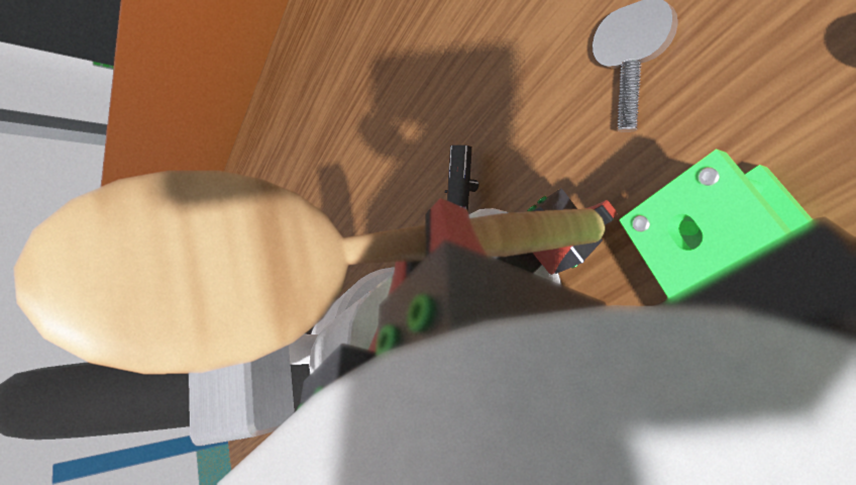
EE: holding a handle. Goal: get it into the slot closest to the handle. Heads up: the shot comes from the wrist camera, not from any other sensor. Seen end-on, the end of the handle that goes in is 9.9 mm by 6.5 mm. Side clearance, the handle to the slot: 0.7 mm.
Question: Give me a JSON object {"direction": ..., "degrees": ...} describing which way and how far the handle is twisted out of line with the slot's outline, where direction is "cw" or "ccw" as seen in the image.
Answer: {"direction": "cw", "degrees": 18}
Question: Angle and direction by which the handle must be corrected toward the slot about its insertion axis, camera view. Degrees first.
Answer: 18° counterclockwise
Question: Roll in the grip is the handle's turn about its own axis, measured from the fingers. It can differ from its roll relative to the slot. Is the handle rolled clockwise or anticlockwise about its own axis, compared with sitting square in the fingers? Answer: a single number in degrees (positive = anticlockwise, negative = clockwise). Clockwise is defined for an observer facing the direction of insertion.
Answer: -18
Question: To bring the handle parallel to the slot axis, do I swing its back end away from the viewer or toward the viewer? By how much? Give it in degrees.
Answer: 5° away
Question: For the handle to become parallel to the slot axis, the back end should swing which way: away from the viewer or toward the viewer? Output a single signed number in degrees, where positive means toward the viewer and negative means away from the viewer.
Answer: -5
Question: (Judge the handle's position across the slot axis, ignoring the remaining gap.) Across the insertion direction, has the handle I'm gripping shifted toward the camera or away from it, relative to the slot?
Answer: It has shifted away from the camera.
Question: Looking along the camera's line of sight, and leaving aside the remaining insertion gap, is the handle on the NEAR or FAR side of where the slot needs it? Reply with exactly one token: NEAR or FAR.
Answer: FAR
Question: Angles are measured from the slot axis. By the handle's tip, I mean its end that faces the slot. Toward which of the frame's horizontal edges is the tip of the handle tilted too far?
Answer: Toward the top edge
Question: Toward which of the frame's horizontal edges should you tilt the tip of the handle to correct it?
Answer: Toward the bottom edge
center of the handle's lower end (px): (597, 224)
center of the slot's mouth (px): (684, 232)
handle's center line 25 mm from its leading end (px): (548, 229)
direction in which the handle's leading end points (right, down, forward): [0.75, -0.07, 0.66]
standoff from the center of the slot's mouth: 21.2 mm
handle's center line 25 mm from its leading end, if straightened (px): (542, 220)
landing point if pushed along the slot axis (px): (634, 227)
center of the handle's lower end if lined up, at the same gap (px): (648, 229)
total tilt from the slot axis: 7°
